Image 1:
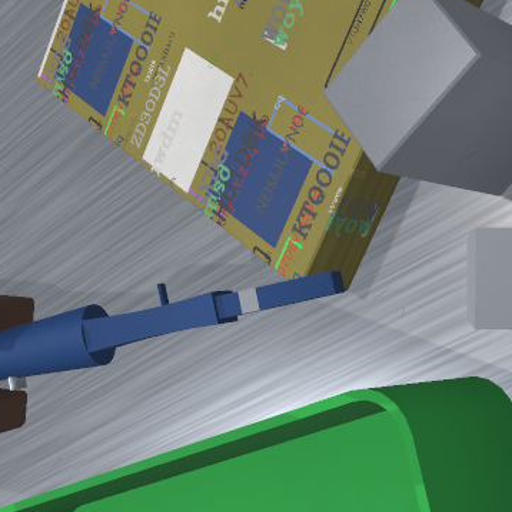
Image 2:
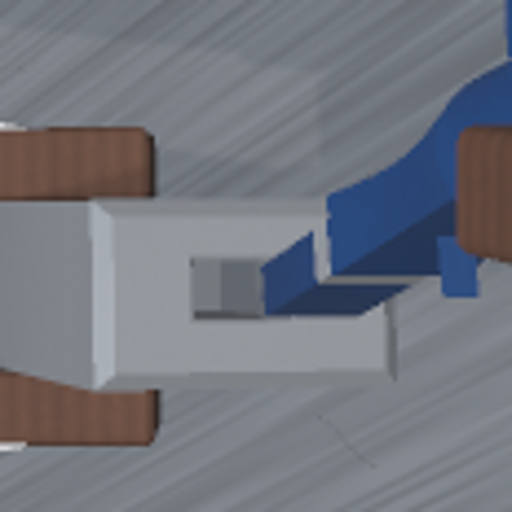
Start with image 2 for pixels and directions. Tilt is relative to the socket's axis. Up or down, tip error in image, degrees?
Down 13°
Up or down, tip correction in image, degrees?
Up 13°
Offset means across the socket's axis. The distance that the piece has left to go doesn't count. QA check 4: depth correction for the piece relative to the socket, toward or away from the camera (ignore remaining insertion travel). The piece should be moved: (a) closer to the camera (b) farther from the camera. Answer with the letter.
b
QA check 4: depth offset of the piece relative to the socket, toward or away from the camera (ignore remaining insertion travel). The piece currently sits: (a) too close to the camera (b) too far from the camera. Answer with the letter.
a
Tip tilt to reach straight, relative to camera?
2° toward the camera.
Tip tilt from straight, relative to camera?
2° away from the camera.
